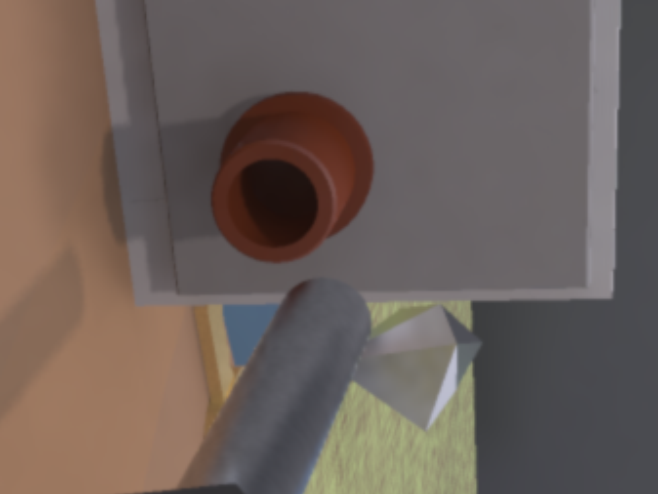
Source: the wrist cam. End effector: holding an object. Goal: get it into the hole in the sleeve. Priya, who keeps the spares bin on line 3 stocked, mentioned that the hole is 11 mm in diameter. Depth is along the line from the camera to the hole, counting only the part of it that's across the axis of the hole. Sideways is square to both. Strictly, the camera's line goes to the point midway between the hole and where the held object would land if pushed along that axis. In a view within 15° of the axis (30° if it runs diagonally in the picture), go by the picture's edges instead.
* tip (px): x=324, y=321
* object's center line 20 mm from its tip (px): x=284, y=403
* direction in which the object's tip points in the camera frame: [0.35, -0.48, 0.80]
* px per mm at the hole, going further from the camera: 8.0
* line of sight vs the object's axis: 25°
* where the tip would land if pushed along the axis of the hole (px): x=364, y=240
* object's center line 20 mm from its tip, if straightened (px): x=284, y=403
